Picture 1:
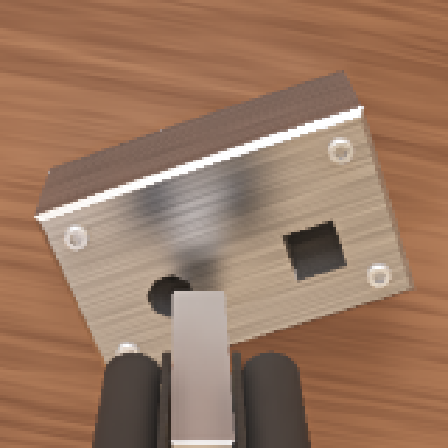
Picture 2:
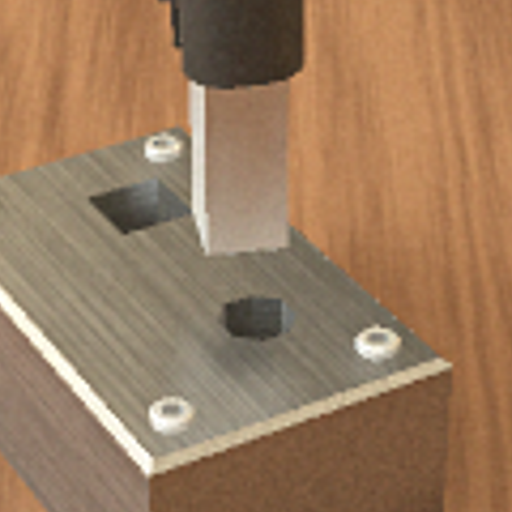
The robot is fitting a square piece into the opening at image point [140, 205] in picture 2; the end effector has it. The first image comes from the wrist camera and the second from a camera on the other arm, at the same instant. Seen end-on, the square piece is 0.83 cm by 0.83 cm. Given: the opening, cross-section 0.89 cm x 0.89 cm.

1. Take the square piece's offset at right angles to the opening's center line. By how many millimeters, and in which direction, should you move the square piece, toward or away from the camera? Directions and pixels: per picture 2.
18 mm away from the camera

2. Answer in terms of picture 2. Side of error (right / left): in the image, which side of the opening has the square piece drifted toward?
Right

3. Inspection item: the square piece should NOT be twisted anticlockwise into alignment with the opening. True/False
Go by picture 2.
False
